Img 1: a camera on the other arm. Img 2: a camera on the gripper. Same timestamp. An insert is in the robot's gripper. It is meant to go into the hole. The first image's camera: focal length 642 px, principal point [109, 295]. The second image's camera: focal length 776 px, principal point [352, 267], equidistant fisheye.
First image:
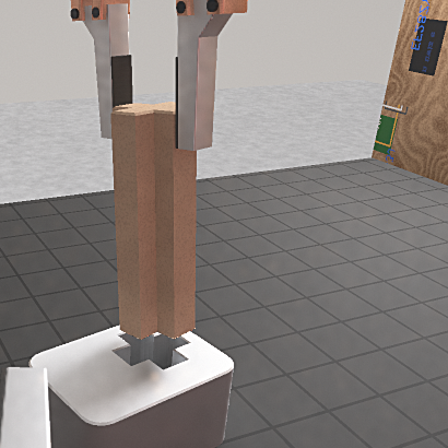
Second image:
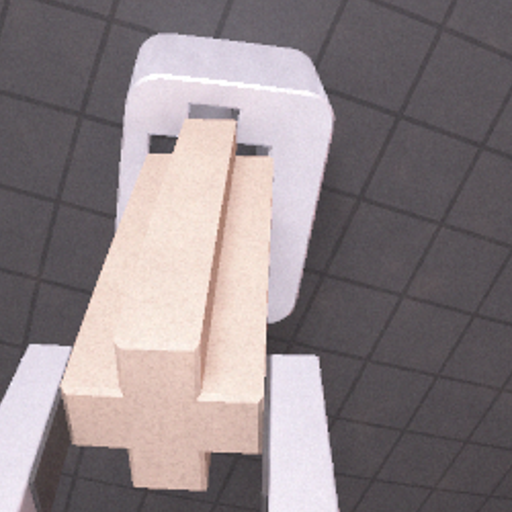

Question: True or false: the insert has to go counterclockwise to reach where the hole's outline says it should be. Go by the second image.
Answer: False.
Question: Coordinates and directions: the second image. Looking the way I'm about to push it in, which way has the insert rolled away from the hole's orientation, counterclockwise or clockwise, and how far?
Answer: Counterclockwise, 7.2°.
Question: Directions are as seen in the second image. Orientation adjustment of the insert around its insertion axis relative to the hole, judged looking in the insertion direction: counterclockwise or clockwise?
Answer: clockwise
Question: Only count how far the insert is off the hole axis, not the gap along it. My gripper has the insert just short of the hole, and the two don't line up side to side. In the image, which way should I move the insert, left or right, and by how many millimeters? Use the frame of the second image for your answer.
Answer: Left, 1.0 mm
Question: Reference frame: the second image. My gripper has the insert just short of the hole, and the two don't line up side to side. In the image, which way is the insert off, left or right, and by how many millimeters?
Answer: Right, 1.0 mm
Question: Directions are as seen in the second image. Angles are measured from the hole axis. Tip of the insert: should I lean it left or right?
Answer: Left.
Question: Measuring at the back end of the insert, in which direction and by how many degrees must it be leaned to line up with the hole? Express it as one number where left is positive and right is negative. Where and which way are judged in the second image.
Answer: -6.2°
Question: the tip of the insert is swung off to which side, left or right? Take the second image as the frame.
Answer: right
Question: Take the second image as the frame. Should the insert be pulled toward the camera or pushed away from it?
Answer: pushed
